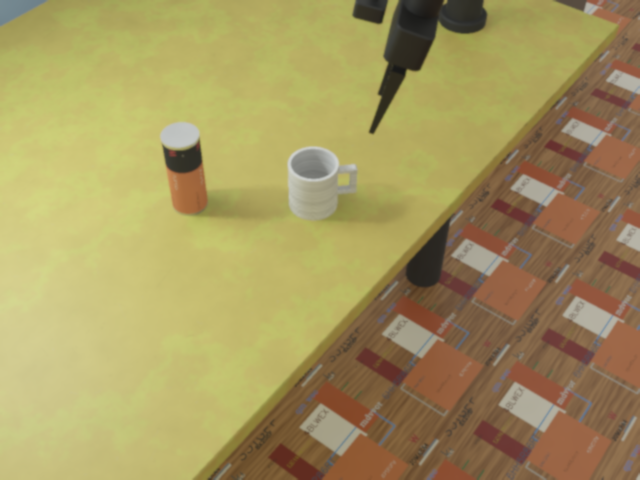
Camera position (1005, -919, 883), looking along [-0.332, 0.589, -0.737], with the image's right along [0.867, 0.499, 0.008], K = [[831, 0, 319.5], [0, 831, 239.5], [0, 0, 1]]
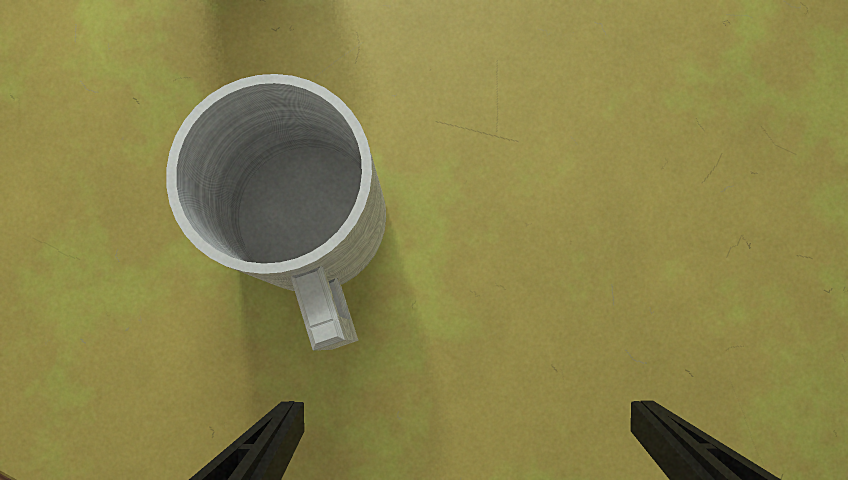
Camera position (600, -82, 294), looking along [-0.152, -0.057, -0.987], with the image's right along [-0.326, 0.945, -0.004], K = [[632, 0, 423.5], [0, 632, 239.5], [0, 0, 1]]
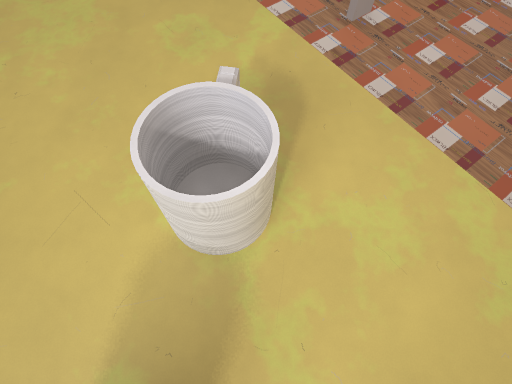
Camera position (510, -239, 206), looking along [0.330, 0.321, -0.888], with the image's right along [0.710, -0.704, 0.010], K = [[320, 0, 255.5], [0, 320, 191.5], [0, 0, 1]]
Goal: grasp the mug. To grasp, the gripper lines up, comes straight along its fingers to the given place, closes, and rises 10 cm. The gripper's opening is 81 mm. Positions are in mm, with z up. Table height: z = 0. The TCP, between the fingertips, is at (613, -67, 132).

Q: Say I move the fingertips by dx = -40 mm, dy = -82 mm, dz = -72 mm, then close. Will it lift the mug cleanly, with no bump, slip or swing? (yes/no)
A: yes

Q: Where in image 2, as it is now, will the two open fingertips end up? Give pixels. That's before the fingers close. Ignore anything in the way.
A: (177, 218) and (390, 217)
